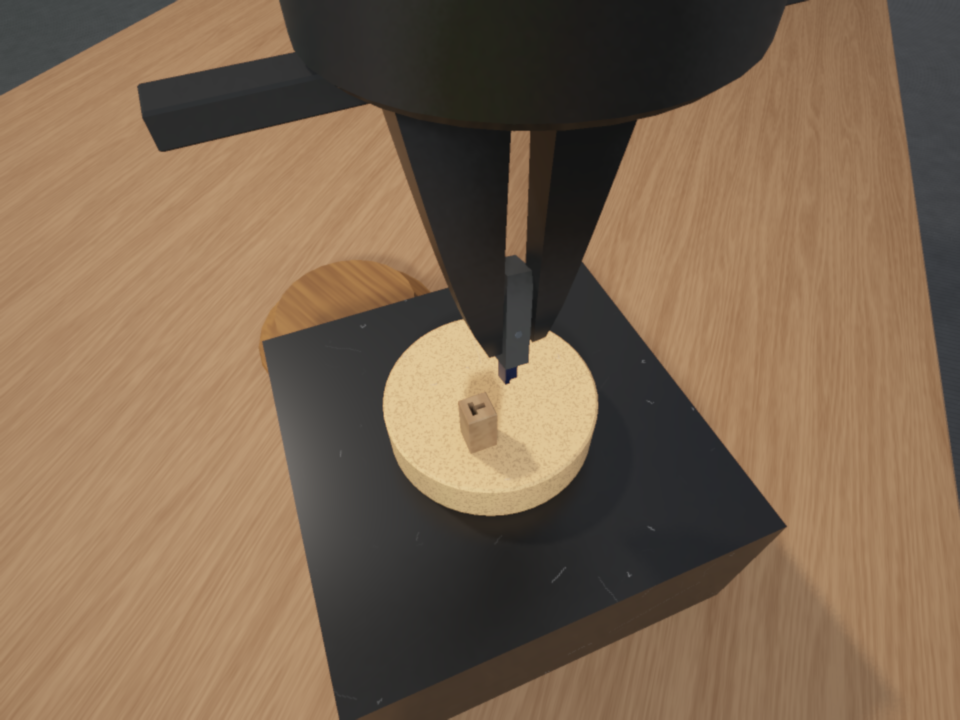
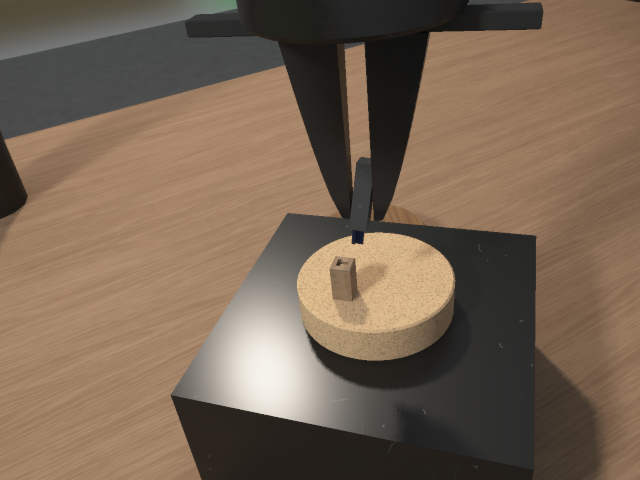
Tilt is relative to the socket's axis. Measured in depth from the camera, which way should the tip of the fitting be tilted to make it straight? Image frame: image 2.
Away from the camera
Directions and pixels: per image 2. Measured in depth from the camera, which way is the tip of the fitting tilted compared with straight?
Toward the camera
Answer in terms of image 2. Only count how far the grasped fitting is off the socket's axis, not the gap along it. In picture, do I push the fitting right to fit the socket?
No
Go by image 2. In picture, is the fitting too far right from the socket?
Yes
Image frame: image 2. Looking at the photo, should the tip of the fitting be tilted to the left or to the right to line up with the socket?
To the right.
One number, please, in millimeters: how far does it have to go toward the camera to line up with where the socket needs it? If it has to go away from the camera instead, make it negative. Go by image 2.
-6.0 mm
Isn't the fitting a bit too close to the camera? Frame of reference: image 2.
Yes
